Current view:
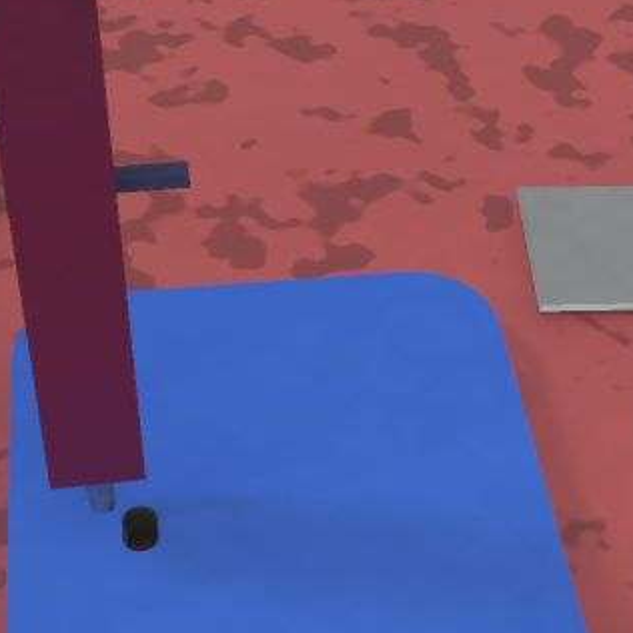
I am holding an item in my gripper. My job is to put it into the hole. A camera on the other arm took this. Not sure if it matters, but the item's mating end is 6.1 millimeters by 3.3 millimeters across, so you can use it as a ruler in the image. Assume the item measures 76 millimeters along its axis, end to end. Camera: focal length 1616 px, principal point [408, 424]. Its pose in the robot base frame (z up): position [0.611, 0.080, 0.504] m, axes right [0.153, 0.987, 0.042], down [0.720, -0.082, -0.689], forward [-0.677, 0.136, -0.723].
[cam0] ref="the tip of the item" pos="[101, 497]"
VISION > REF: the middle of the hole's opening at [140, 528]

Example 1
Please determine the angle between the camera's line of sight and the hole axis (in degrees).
40

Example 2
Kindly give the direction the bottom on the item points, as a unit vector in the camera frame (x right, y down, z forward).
[-0.02, 0.78, 0.62]

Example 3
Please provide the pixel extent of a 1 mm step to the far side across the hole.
6.4

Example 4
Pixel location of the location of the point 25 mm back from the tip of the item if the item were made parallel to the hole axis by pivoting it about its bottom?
[79, 344]

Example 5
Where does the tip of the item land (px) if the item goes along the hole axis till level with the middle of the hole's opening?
[105, 520]

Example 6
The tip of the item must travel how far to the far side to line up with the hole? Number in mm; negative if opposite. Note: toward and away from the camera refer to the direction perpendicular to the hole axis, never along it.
-2.1

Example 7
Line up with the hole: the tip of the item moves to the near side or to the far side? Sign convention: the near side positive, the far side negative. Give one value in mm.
2.1

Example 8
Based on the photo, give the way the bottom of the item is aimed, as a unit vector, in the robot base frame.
[0.14, 0.00, -0.99]

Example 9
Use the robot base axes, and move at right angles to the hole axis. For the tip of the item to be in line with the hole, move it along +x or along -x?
+x

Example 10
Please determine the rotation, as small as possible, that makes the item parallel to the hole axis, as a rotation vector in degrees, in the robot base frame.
[0, 8, 0]

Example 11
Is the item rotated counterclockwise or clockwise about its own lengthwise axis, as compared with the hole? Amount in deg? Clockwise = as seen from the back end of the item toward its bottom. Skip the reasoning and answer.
2° counterclockwise

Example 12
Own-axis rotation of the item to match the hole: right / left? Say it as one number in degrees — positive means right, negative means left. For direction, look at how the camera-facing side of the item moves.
-2

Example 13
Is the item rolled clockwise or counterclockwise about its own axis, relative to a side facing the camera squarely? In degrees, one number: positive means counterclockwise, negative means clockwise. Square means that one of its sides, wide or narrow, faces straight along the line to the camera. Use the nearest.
-2

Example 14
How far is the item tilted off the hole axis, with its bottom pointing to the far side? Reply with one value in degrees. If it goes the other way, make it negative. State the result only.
-8

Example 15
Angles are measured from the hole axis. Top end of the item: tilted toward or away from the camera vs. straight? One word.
away

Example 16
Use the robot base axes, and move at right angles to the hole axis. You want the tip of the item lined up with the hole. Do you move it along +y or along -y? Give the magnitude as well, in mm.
4.1 mm +y
